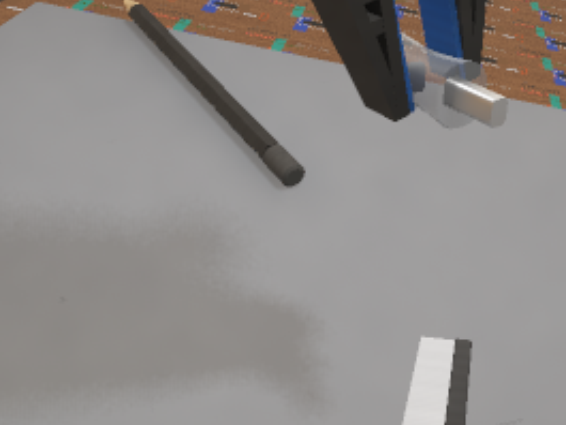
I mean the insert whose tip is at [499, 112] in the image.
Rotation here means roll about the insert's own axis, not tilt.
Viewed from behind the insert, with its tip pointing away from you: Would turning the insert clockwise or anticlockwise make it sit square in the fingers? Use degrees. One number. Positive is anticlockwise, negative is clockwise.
-16.7

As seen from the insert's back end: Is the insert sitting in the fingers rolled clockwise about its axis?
no

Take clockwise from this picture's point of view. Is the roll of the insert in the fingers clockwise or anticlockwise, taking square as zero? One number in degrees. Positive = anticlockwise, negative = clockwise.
-16.7
